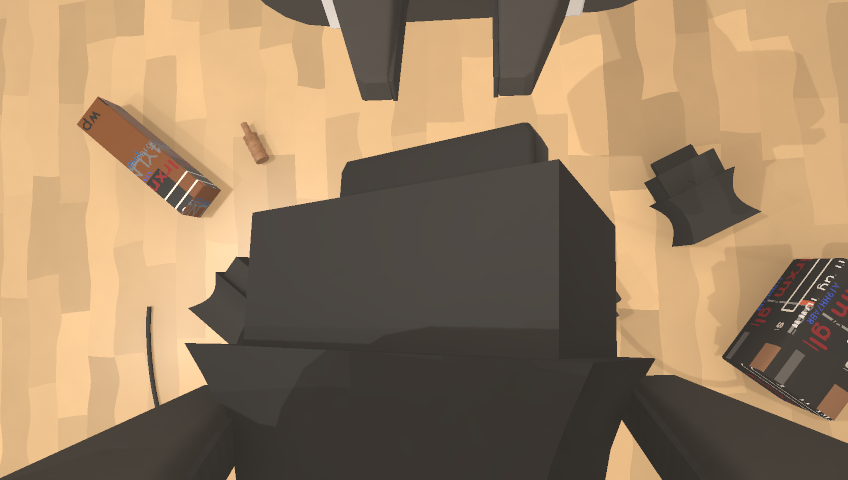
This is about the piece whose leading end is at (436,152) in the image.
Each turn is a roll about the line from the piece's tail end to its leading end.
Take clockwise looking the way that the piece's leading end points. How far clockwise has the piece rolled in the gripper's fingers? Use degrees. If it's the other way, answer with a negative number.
-30.3

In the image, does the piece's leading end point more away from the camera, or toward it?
away

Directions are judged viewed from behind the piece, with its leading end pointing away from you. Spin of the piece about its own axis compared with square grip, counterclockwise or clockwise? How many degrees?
counterclockwise, 30.3 degrees

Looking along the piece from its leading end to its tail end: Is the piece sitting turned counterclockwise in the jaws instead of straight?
no

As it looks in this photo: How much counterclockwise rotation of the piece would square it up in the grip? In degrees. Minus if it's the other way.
-30.3
